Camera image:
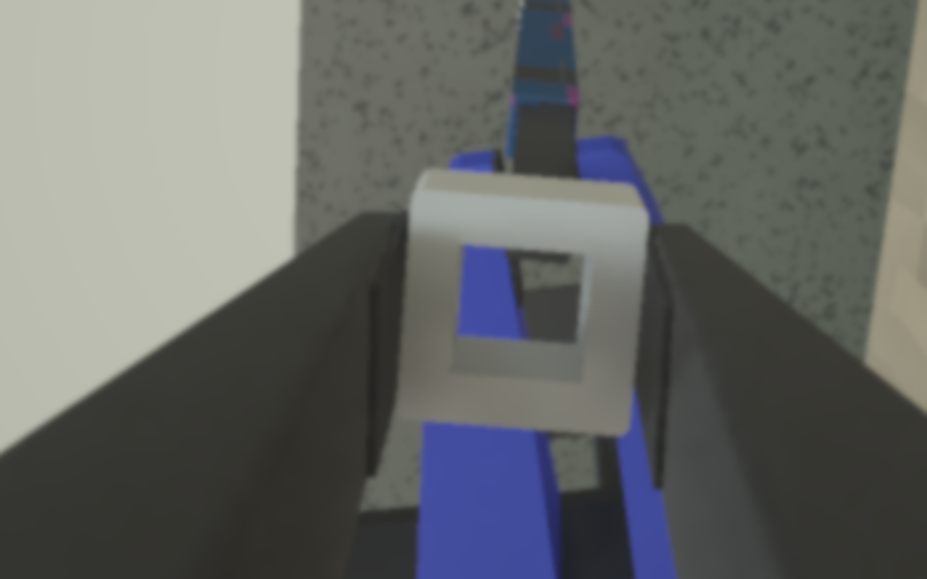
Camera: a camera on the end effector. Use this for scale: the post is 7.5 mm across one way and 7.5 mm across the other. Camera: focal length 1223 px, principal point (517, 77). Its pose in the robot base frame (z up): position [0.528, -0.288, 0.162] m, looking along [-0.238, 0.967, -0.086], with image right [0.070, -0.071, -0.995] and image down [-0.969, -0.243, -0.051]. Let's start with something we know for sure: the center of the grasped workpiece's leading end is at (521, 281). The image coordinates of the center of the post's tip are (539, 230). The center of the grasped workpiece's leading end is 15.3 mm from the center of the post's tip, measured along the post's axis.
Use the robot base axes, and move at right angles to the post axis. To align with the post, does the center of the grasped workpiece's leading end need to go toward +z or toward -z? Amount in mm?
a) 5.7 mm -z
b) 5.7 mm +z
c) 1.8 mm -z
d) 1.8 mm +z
c
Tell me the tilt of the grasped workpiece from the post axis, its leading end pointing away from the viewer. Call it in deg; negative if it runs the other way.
8
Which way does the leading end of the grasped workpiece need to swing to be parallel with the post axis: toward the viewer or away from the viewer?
toward
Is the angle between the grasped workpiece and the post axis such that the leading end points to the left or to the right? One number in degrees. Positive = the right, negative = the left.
-1
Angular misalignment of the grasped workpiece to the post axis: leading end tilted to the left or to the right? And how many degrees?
left, 1 degree
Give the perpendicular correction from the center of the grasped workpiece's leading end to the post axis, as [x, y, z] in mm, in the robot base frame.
[-0.3, -0.2, -1.8]
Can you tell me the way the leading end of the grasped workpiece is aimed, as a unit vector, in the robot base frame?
[-0.14, 0.99, -0.09]
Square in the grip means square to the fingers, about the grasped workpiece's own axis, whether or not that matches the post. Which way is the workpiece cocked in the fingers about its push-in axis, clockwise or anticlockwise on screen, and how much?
clockwise, 2°
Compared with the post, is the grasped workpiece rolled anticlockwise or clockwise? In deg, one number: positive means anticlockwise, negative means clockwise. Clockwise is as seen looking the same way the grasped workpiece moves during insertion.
2
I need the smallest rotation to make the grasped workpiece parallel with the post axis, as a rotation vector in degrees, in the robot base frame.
[0, -1, -8]
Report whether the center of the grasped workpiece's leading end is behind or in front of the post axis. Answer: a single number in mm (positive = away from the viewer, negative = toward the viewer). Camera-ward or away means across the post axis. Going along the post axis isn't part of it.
-0.3
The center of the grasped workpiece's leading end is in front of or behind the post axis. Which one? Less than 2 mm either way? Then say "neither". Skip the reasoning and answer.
neither
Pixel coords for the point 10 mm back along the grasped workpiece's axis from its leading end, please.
(521, 309)
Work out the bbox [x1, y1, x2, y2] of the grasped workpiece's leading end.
[407, 167, 638, 393]
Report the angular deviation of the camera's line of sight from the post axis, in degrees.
21 degrees
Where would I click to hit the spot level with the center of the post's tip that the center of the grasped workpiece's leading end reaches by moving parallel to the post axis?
(524, 227)
